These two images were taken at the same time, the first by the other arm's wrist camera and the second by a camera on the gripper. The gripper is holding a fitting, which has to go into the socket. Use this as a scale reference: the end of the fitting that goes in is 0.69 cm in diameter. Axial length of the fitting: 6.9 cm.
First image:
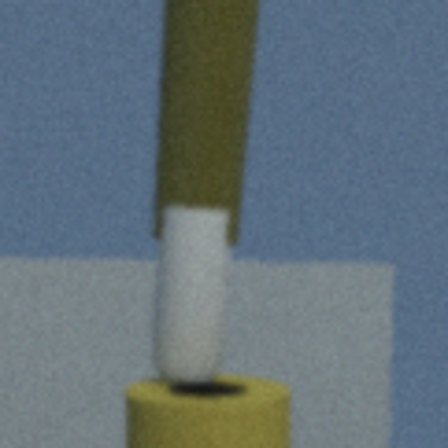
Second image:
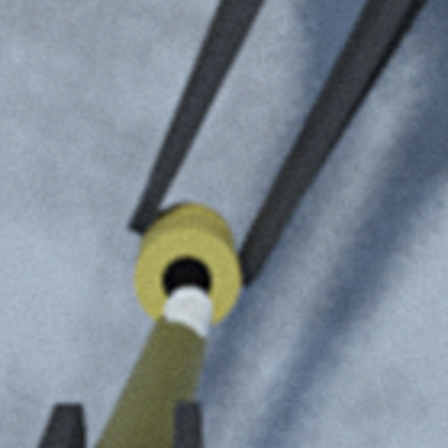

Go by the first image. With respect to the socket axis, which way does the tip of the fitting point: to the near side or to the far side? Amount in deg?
Near side, 5 degrees

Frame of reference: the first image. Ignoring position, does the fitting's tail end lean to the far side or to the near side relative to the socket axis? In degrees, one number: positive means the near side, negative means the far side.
-5

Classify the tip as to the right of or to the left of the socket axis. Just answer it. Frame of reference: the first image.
Left

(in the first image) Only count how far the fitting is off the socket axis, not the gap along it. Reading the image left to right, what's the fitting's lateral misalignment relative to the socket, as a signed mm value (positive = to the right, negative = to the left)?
-2.0 mm

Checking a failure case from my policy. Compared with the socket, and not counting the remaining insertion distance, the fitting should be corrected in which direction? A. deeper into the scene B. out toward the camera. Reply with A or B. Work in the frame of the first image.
B

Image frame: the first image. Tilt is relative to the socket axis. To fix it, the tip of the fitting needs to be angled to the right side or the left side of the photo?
It needs to be angled to the right side.
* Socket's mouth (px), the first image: (207, 389)
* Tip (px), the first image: (185, 378)
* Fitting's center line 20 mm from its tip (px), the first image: (200, 162)
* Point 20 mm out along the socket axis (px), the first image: (207, 169)
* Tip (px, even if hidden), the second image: (190, 308)
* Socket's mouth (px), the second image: (187, 280)
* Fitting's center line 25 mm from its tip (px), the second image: (170, 364)
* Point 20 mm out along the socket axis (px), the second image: (186, 315)
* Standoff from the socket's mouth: 0.4 mm
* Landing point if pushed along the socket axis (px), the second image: (190, 307)
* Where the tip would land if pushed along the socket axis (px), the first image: (185, 382)

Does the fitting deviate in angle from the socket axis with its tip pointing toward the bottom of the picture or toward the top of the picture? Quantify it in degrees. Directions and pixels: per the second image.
Up, 3 degrees

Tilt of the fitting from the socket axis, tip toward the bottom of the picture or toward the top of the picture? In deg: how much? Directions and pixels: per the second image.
Up, 3 degrees
